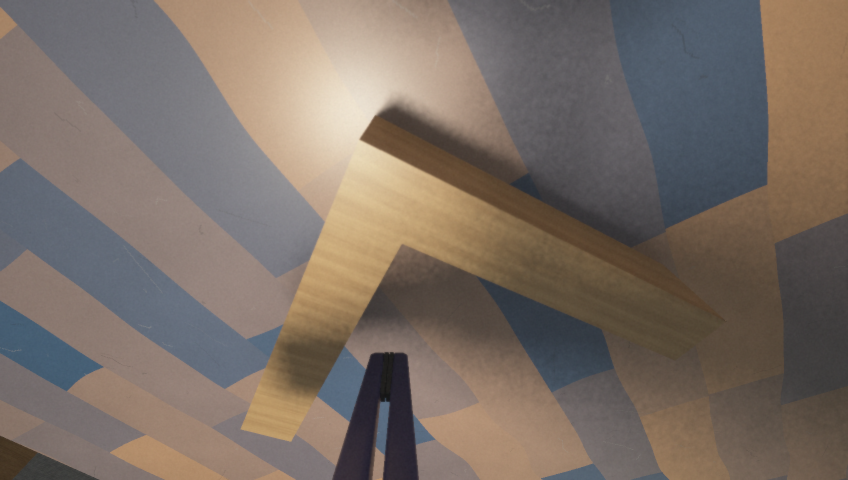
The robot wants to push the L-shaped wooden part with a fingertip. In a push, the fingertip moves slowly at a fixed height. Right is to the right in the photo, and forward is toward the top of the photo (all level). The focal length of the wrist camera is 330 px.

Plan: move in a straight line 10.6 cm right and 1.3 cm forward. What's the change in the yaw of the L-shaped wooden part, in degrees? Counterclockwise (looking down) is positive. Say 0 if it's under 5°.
6

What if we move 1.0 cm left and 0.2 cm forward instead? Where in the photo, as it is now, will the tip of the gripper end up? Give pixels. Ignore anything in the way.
(361, 352)
